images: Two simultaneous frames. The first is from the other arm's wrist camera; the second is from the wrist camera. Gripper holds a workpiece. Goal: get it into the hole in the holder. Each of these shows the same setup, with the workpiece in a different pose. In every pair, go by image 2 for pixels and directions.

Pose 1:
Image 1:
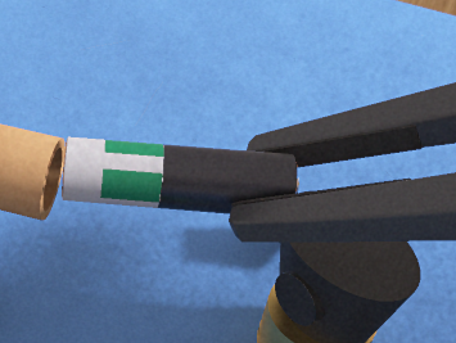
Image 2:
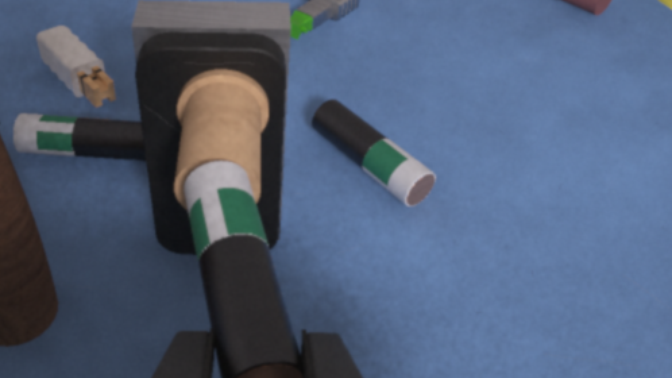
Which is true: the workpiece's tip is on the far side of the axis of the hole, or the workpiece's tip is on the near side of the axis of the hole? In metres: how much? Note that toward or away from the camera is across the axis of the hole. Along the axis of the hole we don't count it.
near side, 0.0043 m
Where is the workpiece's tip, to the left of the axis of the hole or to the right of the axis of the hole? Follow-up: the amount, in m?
left, 0.0004 m
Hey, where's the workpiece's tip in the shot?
(216, 184)
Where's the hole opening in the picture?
(217, 190)

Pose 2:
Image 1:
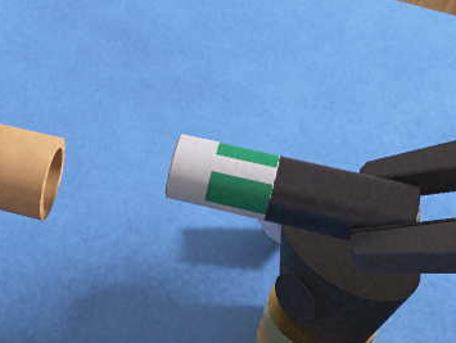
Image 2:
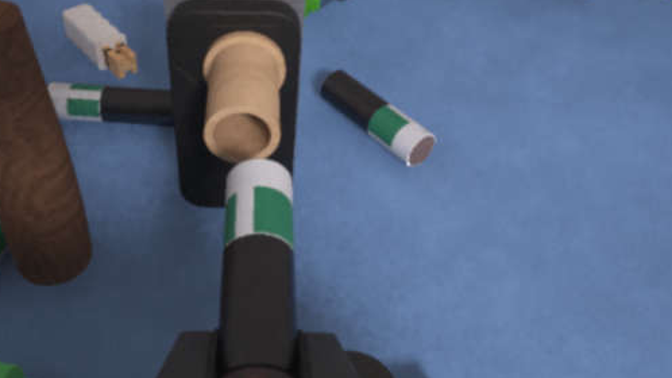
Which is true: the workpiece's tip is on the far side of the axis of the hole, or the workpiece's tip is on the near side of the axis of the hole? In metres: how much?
near side, 0.0085 m
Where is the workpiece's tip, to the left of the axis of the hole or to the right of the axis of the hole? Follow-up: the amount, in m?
right, 0.0043 m
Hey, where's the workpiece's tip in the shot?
(259, 181)
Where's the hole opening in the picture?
(242, 135)

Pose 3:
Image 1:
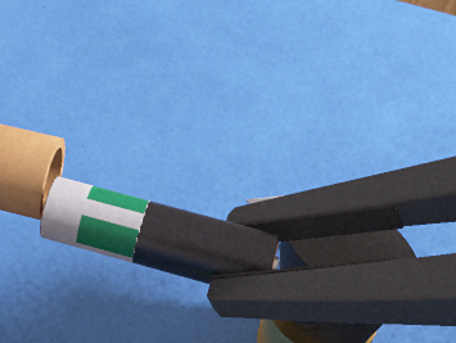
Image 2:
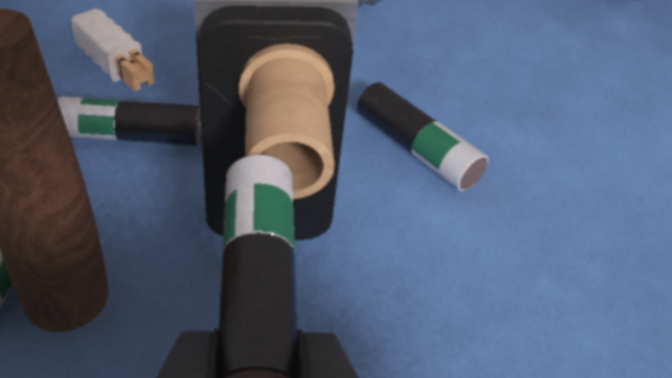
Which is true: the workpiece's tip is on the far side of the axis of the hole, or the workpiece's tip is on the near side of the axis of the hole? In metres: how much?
far side, 0.0018 m
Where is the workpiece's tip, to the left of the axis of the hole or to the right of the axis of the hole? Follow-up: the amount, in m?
left, 0.0066 m
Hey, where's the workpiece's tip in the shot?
(259, 177)
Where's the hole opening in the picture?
(289, 167)

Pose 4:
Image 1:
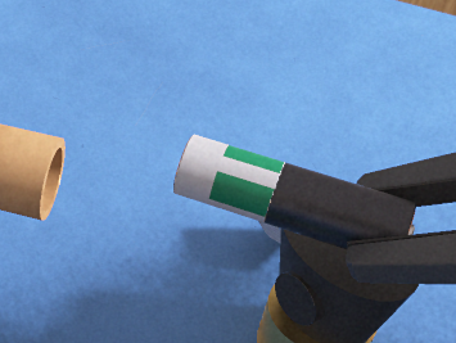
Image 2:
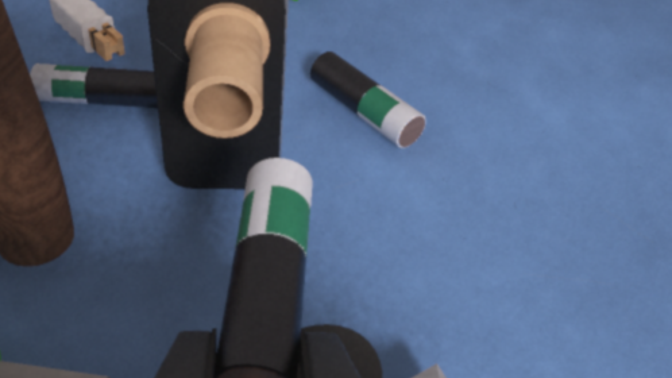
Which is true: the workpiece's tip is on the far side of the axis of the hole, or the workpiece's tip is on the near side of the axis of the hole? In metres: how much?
near side, 0.0011 m
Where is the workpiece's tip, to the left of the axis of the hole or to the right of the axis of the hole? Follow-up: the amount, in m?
right, 0.0136 m
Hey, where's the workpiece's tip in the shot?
(279, 180)
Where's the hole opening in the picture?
(223, 107)
